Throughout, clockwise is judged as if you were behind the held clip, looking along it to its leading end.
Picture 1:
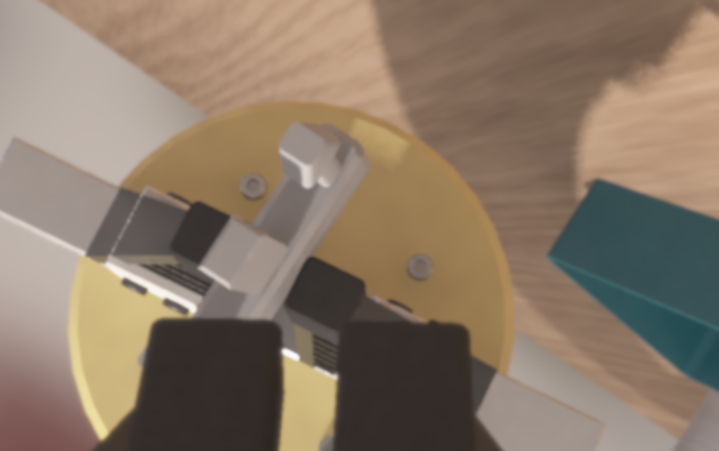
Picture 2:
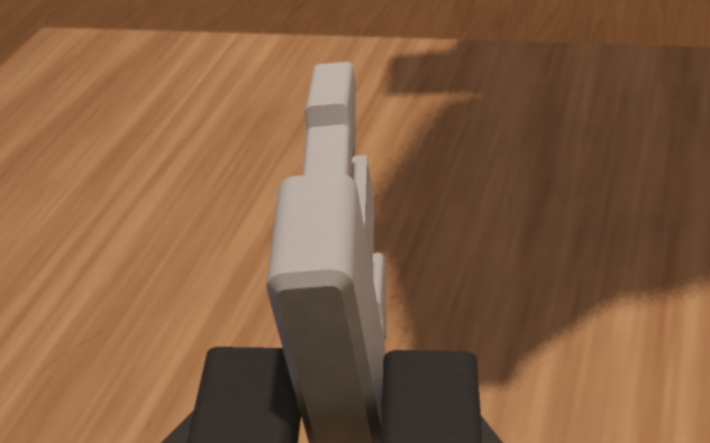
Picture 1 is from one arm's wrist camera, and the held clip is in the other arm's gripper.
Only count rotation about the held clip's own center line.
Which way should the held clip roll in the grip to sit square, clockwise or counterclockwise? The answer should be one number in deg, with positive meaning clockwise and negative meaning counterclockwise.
7
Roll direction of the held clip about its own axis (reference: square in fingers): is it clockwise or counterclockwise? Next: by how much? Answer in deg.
Counterclockwise, 7°
